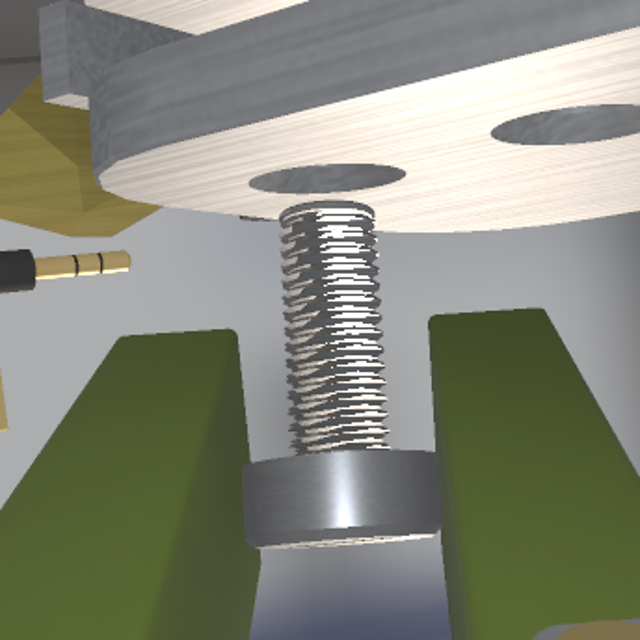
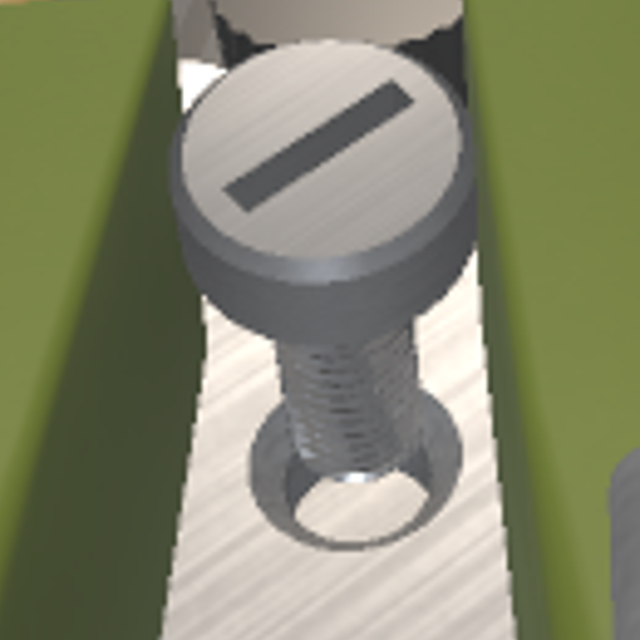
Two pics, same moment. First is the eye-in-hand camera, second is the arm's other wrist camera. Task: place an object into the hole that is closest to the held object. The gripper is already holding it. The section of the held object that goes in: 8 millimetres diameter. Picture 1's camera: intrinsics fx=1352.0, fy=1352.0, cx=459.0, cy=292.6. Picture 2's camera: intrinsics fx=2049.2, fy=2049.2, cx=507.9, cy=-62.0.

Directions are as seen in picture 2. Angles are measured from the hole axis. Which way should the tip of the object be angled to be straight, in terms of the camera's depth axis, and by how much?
Toward the camera, 6.6°

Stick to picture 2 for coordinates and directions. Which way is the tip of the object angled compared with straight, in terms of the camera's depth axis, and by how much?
Away from the camera, 6.6°

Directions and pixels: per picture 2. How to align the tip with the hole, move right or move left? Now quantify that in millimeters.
Left, 0.3 mm
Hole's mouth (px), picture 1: (327, 179)
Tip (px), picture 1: (326, 212)
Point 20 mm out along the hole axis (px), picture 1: (345, 429)
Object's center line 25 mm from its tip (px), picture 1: (344, 528)
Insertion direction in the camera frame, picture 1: [-0.08, -0.99, 0.09]
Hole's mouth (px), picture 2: (355, 458)
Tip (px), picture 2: (356, 425)
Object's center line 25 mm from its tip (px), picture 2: (322, 157)
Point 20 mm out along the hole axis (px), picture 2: (325, 224)
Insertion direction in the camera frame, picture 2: [0.03, 0.78, 0.63]
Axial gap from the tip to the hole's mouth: 2.6 mm
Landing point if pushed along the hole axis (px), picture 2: (359, 453)
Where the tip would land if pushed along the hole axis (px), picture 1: (324, 180)
